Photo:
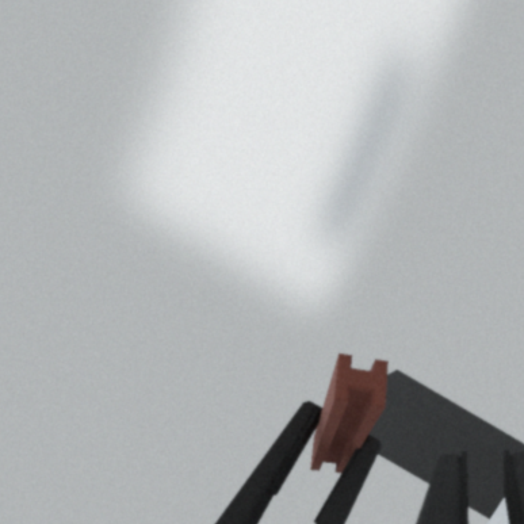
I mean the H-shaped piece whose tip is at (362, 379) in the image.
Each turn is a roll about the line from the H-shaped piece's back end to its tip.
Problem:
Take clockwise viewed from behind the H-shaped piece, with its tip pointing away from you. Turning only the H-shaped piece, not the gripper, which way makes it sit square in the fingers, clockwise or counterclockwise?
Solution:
Counterclockwise

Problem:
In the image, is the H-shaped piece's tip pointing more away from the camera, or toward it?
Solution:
Toward

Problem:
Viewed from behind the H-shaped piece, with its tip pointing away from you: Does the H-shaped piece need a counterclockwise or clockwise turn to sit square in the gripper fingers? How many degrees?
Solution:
26° counterclockwise
